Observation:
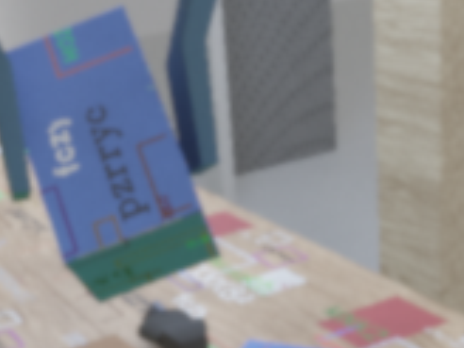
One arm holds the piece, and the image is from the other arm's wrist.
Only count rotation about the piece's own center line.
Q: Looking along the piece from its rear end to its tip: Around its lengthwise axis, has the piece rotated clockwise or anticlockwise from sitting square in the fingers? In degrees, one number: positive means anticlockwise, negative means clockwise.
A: -17

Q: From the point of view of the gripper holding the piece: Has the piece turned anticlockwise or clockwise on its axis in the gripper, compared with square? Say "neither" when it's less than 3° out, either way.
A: Clockwise
